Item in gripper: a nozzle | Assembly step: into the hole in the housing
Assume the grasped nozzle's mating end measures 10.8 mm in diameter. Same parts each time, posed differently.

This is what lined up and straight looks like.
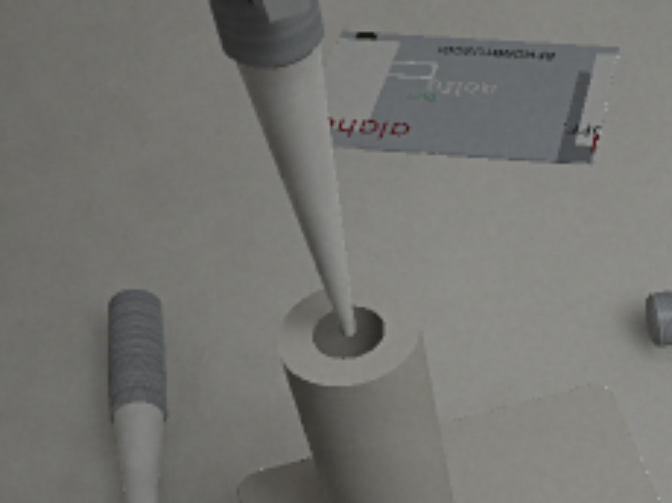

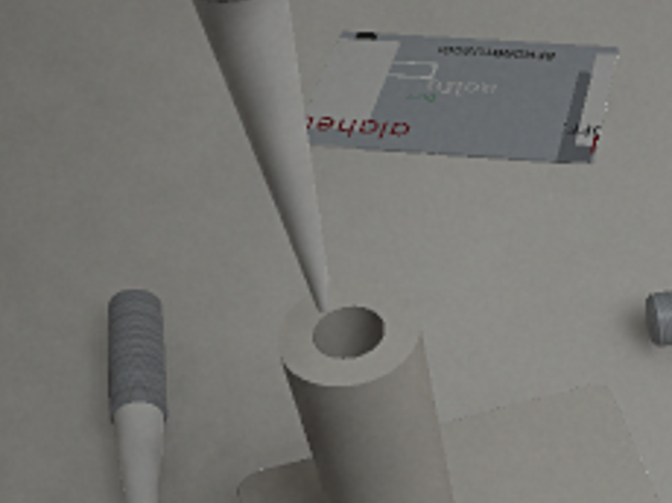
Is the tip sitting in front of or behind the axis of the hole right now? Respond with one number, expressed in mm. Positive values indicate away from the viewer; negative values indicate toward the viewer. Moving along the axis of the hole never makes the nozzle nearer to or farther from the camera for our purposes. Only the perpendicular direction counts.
-9.1

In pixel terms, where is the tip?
(324,307)

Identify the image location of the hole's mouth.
(348,332)

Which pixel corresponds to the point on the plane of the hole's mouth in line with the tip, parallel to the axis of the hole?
(343,377)

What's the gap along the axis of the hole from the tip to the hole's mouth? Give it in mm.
15.1 mm
